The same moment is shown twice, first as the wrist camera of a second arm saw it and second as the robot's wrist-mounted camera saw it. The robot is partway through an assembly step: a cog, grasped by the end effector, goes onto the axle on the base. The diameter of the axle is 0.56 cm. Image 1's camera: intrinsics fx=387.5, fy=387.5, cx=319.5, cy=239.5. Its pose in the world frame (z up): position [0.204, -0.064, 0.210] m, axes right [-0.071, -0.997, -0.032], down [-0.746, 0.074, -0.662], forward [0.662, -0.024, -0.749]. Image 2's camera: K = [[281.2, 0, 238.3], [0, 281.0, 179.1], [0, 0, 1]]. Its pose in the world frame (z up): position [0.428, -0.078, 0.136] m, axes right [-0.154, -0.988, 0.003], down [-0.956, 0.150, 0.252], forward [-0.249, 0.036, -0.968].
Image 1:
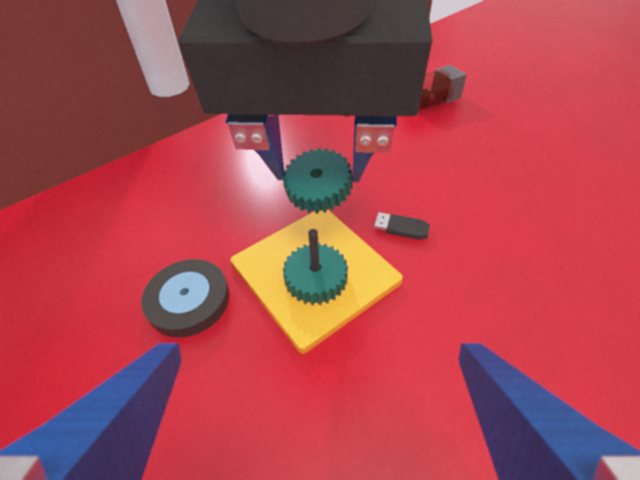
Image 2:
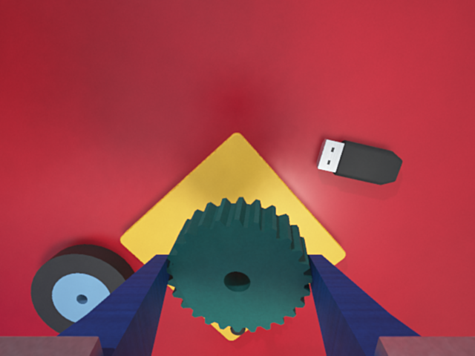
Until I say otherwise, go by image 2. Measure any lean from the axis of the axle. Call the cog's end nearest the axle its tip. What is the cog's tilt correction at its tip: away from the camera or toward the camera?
The tip needs 10° away from the camera.
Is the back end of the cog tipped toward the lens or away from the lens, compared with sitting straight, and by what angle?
Away from the lens, 10°
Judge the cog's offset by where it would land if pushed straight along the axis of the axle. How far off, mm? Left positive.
-1.2 mm
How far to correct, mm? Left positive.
1.2 mm
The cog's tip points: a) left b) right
b
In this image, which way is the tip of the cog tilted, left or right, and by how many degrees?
Right, 6 degrees
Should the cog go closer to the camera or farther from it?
Farther
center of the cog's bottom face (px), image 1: (319, 186)
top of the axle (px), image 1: (312, 231)
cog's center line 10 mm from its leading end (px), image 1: (316, 175)
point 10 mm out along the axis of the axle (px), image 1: (312, 219)
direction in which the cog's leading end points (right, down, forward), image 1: [0.15, 0.52, 0.84]
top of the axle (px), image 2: (237, 330)
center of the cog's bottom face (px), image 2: (241, 253)
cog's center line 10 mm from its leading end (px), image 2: (237, 276)
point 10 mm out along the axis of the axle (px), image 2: (237, 353)
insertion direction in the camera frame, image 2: [0.00, -0.25, 0.97]
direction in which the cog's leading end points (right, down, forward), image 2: [0.10, -0.41, 0.90]
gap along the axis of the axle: 4.6 mm
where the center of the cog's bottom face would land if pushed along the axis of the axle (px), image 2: (240, 246)
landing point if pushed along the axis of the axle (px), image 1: (319, 192)
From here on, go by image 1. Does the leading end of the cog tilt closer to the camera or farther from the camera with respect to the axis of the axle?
farther
